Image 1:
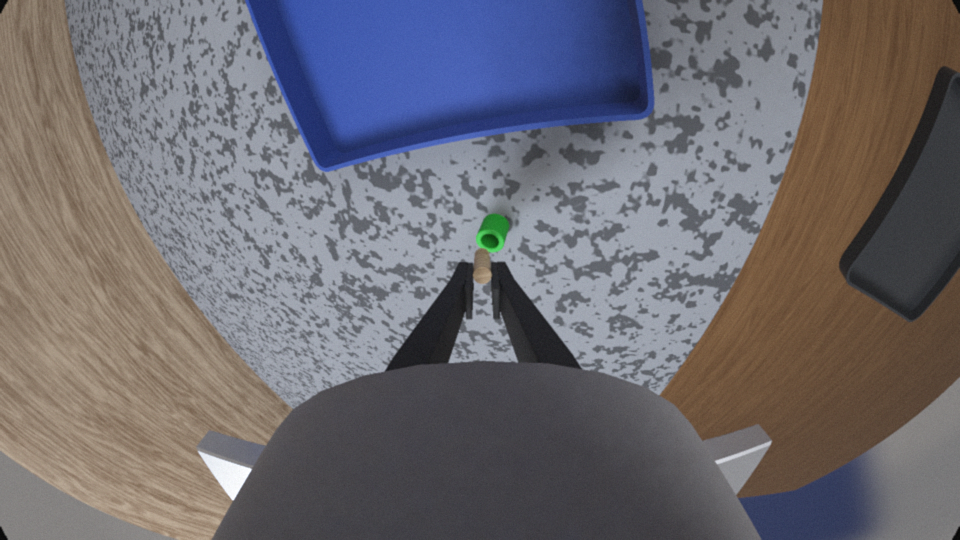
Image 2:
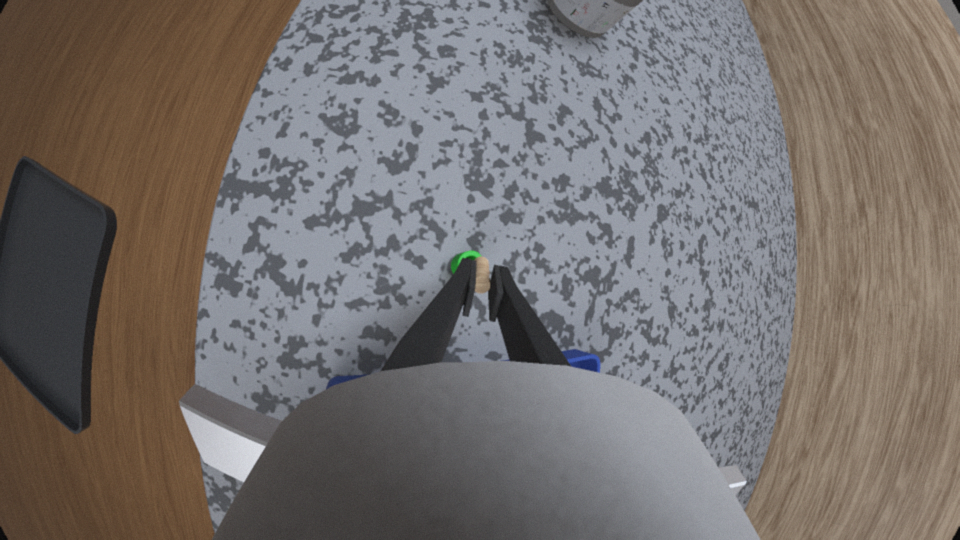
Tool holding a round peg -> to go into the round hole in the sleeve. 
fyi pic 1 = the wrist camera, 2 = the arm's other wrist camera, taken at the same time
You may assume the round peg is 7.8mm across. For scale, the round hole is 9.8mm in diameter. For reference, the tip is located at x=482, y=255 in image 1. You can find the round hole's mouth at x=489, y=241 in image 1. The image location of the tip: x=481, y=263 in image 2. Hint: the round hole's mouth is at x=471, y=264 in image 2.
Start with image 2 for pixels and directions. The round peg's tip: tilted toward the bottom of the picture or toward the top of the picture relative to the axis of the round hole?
up
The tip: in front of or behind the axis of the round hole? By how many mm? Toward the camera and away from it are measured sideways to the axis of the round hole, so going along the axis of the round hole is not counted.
behind, 1.5 mm
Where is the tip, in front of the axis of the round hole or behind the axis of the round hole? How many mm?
behind, 1.5 mm
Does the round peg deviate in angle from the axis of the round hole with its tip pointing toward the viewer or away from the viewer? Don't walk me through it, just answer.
away
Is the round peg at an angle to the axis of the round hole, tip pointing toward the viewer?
no
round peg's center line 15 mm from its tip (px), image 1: x=482, y=264
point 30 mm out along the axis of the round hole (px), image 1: x=475, y=280
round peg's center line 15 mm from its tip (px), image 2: x=481, y=273
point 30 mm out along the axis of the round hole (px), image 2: x=491, y=261
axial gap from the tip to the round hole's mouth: 11.5 mm
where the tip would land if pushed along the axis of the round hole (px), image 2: x=474, y=264
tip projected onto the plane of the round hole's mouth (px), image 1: x=487, y=241
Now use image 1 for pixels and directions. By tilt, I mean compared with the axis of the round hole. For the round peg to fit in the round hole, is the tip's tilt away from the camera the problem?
Yes
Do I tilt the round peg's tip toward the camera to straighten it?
Yes.
